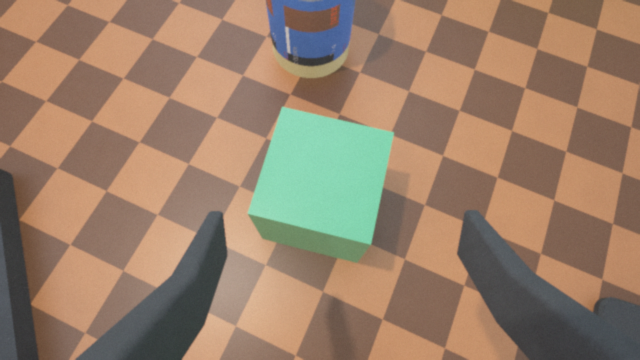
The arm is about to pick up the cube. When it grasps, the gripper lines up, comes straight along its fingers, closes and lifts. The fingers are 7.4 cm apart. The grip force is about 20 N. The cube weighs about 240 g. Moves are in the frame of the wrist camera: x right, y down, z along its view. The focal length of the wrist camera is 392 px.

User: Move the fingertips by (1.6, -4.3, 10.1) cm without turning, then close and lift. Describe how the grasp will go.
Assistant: A finger hits the cube on the way in.

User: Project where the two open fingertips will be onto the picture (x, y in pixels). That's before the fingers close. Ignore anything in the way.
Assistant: (296, 134) and (425, 134)

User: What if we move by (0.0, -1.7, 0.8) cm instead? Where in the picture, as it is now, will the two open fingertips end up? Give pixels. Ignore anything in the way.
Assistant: (231, 179) and (452, 178)

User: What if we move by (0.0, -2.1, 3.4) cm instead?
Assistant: (245, 171) and (430, 170)

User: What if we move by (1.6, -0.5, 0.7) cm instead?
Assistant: (278, 215) and (499, 214)
